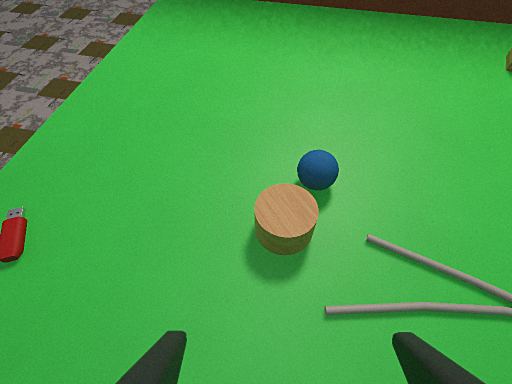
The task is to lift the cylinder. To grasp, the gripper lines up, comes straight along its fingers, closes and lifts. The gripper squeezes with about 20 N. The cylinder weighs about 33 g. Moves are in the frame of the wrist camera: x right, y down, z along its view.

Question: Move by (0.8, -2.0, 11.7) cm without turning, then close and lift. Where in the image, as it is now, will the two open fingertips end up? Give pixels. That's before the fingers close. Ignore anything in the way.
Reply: (234, 233) and (330, 233)

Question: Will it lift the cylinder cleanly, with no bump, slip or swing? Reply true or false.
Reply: false
